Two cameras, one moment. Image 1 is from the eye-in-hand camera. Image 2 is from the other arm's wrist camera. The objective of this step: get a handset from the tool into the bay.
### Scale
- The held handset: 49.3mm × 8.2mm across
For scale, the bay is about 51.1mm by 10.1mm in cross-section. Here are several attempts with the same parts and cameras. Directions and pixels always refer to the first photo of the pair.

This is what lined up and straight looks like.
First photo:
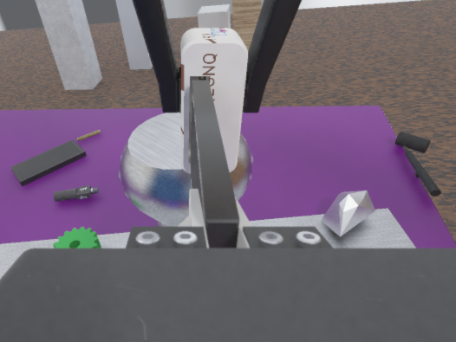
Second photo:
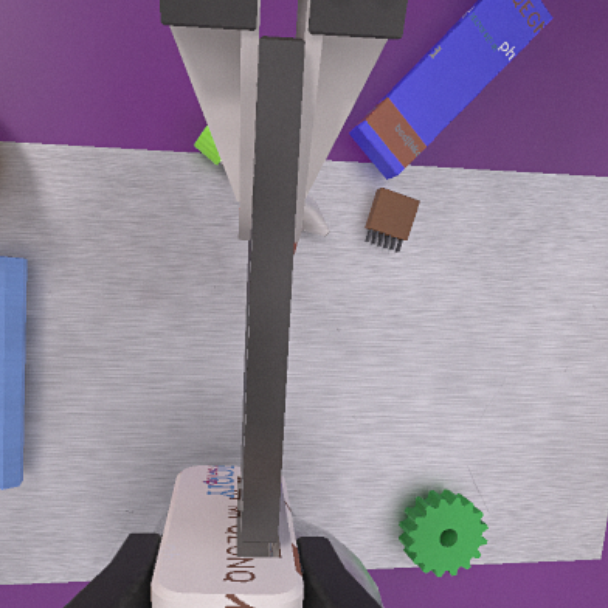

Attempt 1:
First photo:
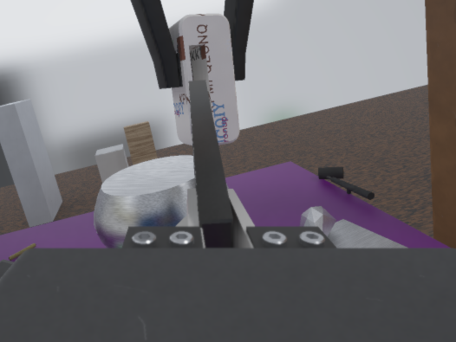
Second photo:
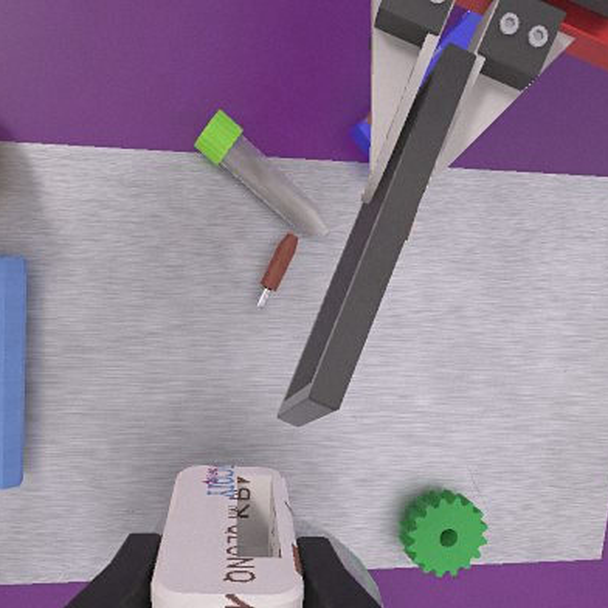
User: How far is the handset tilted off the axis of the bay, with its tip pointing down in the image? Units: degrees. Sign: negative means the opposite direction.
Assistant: -24

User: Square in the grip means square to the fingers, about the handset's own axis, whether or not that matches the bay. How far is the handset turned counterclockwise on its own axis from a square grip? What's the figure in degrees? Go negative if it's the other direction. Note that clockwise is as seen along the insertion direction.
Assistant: 4

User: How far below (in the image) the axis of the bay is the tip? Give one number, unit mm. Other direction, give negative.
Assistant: 19

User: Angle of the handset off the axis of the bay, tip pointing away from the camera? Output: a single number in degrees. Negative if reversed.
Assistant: 21

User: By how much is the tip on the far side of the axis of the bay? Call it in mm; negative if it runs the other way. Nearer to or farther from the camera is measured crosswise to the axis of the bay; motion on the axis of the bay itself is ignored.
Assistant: -11
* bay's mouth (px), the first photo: (201, 89)
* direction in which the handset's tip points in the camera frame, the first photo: [0.00, -0.50, 0.86]
